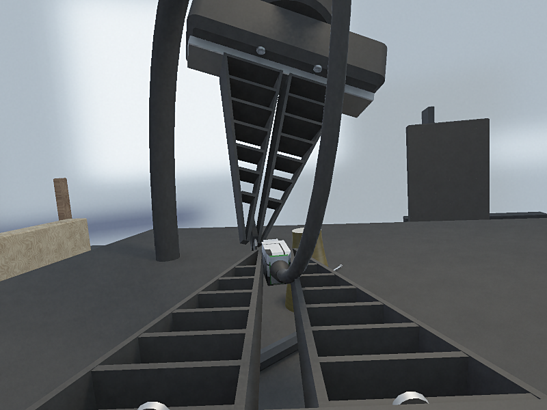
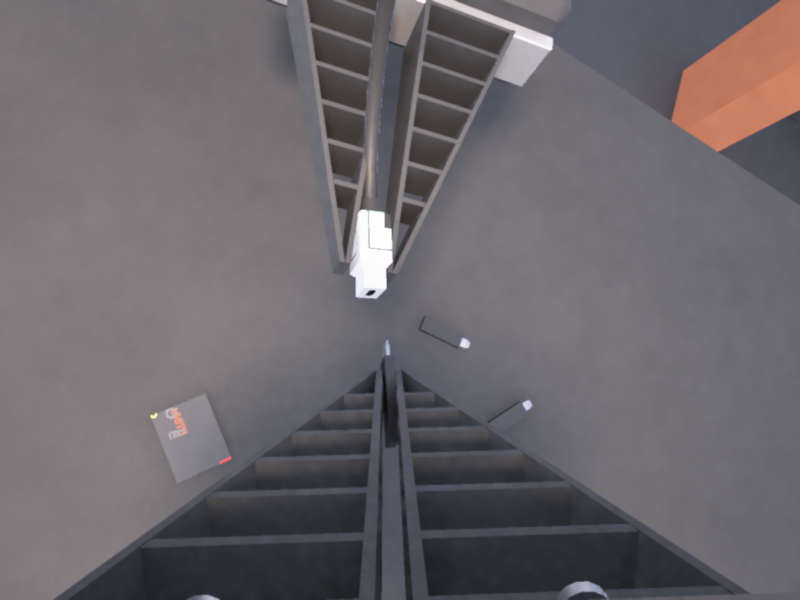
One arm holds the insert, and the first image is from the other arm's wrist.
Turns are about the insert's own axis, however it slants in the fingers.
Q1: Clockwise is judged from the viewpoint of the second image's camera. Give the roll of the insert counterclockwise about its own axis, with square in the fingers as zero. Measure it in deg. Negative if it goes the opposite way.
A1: -10

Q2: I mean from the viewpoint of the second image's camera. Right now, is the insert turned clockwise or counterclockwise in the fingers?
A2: clockwise
